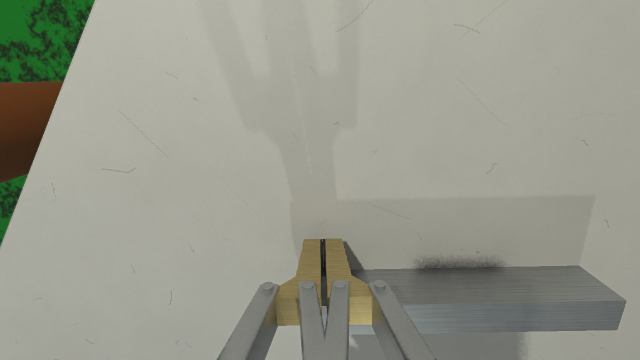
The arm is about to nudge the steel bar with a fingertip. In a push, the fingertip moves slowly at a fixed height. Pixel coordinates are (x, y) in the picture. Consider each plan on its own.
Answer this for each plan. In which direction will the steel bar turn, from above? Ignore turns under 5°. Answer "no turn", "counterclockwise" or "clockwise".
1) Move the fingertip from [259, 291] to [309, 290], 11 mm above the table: no turn
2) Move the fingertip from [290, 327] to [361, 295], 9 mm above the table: clockwise
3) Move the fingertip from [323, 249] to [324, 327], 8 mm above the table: counterclockwise
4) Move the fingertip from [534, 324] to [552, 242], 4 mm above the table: counterclockwise
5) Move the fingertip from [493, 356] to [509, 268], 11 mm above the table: counterclockwise
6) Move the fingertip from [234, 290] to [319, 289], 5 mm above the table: no turn
